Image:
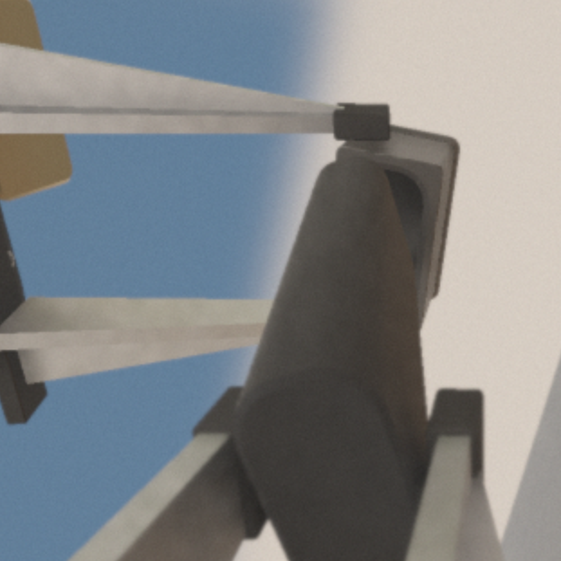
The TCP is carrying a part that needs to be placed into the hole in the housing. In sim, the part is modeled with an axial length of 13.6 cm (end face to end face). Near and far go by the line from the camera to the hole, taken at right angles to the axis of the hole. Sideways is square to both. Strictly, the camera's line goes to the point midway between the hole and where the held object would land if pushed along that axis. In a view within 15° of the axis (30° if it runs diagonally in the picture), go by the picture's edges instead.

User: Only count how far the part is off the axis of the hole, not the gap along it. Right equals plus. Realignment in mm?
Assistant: 5 mm
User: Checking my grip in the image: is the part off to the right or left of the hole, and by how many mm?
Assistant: Left, 5 mm
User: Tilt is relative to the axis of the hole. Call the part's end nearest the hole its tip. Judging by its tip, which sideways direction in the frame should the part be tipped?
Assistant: Right
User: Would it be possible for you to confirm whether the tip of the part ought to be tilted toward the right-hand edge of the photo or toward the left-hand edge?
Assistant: It ought to be tilted toward the right-hand edge.
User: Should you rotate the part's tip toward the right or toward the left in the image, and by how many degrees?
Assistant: Toward the right, 7°
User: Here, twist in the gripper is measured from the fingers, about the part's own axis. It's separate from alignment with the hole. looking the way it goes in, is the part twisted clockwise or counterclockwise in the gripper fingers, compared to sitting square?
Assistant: counterclockwise
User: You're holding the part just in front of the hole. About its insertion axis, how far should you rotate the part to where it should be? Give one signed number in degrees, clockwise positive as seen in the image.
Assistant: +23°
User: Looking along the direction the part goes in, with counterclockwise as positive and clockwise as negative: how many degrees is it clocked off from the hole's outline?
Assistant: 23°
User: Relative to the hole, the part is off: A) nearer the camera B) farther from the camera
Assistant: A
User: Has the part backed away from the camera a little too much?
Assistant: No
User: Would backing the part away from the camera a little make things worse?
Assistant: No
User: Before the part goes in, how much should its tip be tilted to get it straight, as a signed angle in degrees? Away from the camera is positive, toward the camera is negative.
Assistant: -6°
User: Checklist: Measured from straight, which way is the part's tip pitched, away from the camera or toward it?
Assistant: The tip is pitched 6° away from the camera.
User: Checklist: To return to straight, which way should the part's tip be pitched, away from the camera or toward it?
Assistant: The tip should be pitched 6° toward the camera.
